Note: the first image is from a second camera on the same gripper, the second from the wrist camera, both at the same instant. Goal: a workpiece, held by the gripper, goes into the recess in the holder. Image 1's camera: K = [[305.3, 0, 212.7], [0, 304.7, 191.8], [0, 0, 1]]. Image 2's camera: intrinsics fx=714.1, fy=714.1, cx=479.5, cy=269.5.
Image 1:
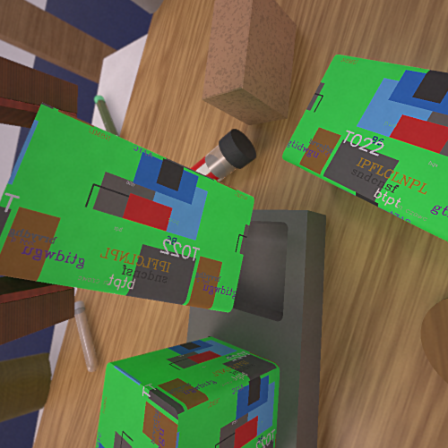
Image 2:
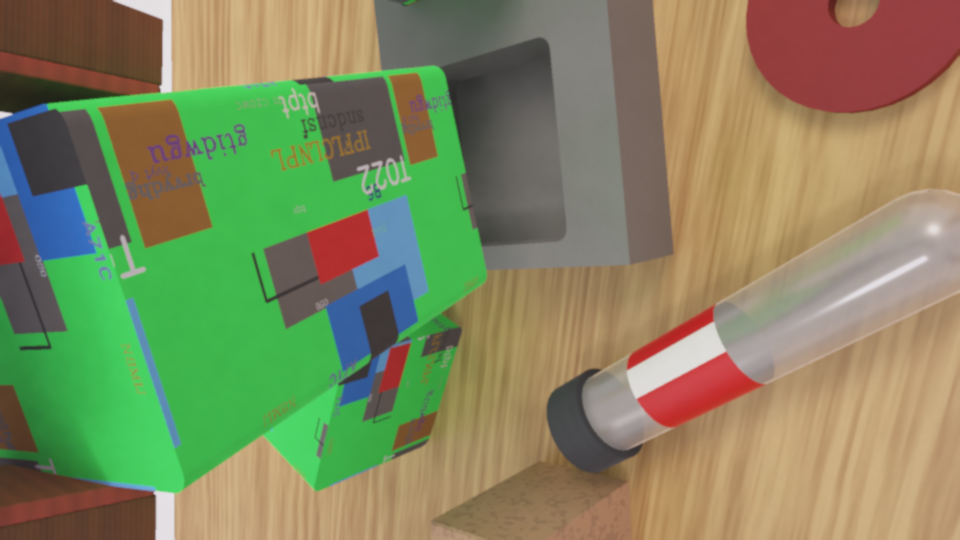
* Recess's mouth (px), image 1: (245, 264)
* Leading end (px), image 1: (210, 247)
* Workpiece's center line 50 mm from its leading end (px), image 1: (96, 214)
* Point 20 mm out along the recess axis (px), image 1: (219, 265)
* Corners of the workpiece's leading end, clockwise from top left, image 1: (195, 202), (255, 195), (231, 314), (172, 291)
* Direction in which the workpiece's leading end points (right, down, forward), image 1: [0.79, 0.33, 0.52]
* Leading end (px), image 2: (376, 192)
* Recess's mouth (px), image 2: (481, 152)
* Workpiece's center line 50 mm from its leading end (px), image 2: (190, 257)
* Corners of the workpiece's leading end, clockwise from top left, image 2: (272, 106), (442, 63), (489, 285), (323, 297)
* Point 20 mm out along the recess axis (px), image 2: (422, 152)
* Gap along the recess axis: 31.3 mm
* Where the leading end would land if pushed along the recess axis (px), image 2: (473, 186)
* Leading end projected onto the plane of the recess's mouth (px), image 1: (252, 250)

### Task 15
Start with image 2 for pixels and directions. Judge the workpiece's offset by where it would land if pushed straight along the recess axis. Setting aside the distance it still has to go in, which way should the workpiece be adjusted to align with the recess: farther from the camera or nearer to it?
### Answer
Nearer

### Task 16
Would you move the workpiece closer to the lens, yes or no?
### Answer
Yes

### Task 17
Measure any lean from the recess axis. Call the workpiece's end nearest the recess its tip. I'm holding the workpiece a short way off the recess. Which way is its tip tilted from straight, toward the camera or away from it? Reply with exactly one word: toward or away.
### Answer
away

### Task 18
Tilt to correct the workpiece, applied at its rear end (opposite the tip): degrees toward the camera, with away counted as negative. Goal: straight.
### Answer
-13°

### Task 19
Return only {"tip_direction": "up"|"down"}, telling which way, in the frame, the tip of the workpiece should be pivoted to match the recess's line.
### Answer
{"tip_direction": "down"}

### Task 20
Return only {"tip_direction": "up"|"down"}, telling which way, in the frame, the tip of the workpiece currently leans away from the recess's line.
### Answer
{"tip_direction": "up"}

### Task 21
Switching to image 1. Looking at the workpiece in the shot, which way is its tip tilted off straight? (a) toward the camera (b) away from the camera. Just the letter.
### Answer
a

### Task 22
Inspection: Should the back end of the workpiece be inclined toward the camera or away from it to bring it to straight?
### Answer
The back end should be inclined 11° toward the camera.
